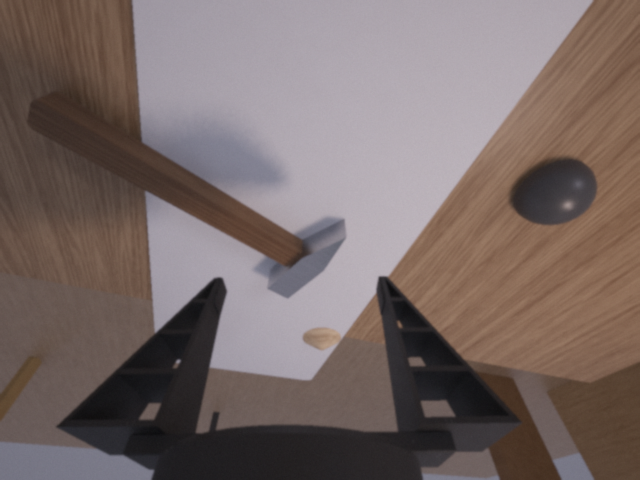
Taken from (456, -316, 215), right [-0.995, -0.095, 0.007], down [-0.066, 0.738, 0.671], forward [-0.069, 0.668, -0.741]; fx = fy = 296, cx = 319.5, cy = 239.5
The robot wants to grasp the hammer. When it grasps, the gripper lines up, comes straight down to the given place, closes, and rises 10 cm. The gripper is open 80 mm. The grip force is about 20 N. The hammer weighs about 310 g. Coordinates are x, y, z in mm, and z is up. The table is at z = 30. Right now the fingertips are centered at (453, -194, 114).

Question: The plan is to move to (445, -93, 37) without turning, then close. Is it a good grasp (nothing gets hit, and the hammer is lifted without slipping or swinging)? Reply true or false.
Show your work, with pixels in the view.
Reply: Open fingertips: (266, 289) and (350, 288)
Their height above the table: 7 mm
Way in: clear.
The fingers overlap it by 15 mm from their tips.
They only catch its edge, so the first finger pushes it aside.
Answer: false

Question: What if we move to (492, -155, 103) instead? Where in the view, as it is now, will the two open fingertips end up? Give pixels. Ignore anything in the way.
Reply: (174, 307) and (300, 306)

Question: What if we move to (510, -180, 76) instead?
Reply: (152, 247) and (277, 246)

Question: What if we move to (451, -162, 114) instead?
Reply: (235, 318) and (369, 317)

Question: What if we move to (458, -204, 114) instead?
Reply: (213, 271) and (371, 269)
